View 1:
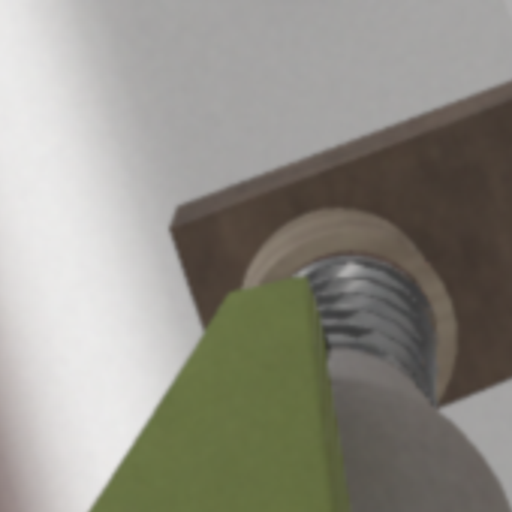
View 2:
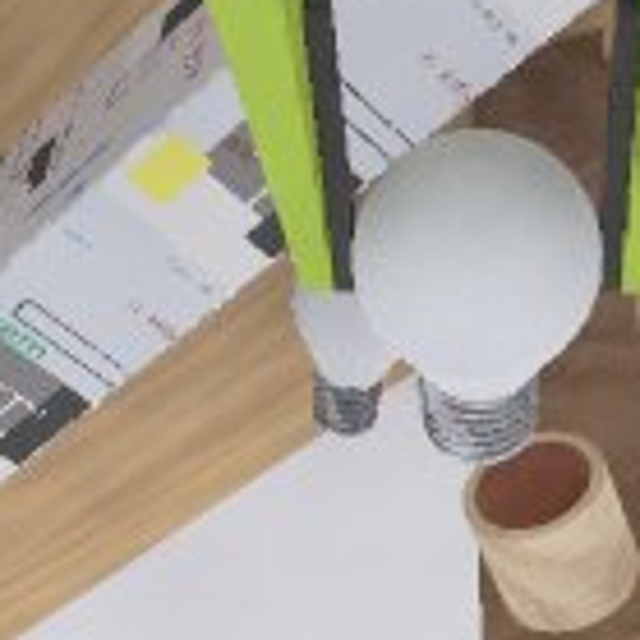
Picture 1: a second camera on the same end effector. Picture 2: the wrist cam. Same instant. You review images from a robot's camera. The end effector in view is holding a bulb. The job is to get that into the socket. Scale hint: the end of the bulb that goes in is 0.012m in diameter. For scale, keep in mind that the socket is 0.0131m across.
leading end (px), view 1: [352, 330]
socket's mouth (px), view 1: [349, 341]
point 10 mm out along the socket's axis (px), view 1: [359, 370]
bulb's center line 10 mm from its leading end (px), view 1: [339, 418]
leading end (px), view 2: [479, 420]
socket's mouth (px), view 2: [532, 484]
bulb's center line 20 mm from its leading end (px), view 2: [477, 298]
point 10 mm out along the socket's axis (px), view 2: [504, 416]
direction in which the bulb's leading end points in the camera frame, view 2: [0.00, 0.50, 0.87]
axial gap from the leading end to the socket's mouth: 10 mm
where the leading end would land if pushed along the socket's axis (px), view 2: [508, 487]
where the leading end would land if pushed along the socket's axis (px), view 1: [343, 305]
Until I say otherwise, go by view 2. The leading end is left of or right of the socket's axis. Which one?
left
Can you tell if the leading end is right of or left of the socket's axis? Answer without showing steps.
left
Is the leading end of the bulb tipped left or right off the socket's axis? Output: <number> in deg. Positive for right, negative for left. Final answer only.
-12.7
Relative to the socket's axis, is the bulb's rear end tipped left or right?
right
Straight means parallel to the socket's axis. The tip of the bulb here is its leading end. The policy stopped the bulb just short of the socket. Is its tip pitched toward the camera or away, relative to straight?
Its tip is pitched away from the camera.
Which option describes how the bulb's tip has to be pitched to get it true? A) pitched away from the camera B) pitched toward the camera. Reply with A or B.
B
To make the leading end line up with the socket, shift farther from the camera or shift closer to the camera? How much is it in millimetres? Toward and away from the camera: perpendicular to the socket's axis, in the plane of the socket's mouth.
1 mm closer
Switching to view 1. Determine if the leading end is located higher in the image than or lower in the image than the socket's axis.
higher
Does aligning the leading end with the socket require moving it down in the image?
yes
